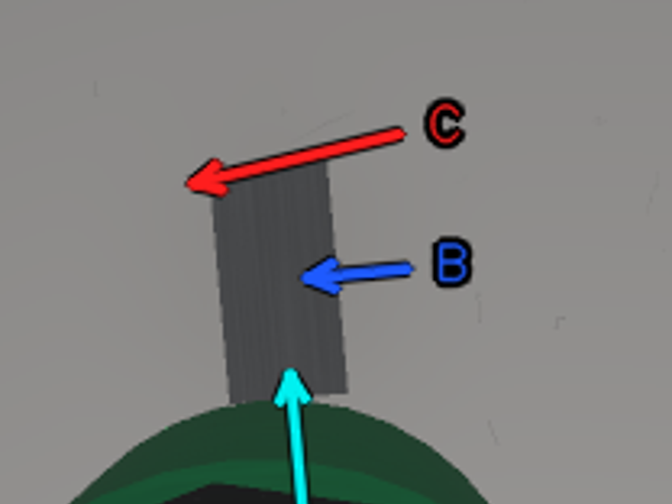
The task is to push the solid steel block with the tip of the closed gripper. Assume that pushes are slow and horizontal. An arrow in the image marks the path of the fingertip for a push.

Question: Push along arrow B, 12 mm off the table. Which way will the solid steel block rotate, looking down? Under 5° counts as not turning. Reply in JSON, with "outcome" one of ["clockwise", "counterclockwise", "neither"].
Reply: {"outcome": "neither"}
